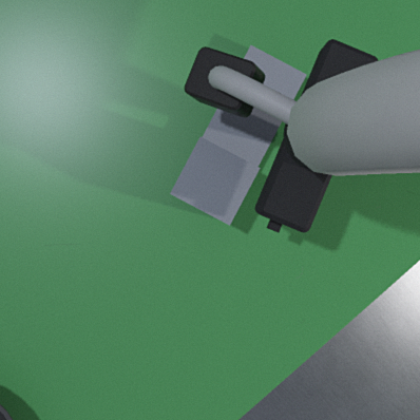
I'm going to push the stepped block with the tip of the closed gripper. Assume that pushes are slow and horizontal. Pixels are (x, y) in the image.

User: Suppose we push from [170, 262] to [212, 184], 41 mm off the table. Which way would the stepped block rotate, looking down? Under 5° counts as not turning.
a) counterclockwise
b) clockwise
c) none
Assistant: c
